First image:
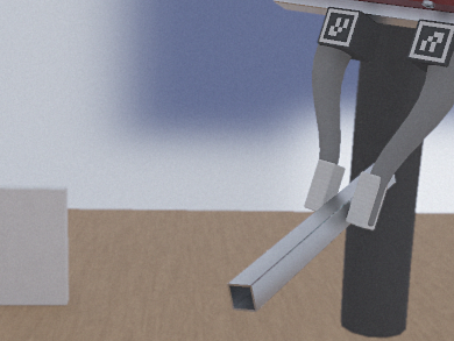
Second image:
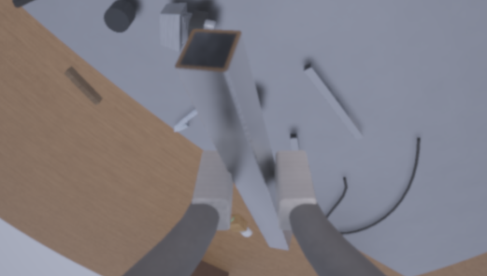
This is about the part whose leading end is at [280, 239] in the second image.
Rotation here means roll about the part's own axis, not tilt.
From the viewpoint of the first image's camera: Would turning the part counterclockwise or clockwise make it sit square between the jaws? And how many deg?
13.7° clockwise

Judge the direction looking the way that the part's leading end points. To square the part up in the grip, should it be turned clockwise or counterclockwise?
Counterclockwise

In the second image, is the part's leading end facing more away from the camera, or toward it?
Away
